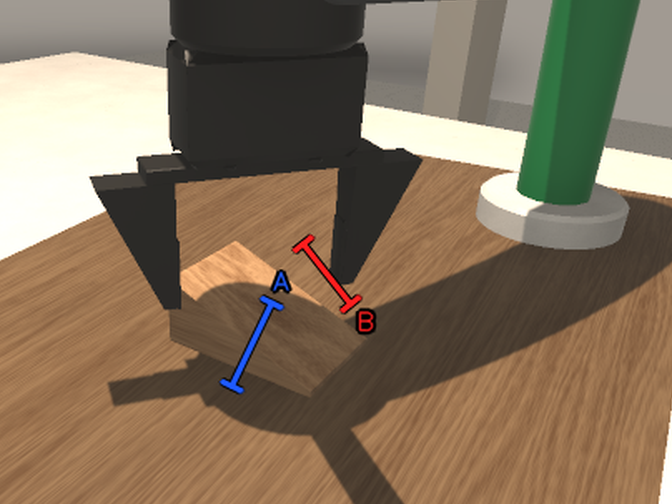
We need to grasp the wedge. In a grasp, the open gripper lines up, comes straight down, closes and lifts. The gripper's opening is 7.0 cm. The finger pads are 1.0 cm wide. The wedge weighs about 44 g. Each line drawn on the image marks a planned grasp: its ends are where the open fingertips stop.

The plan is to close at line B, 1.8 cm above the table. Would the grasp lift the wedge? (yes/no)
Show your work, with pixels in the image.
Open fingertips: (303, 243) and (350, 304)
Way in: clear.
Between the pads: nothing. They close 0.9 cm short of it.
Answer: no
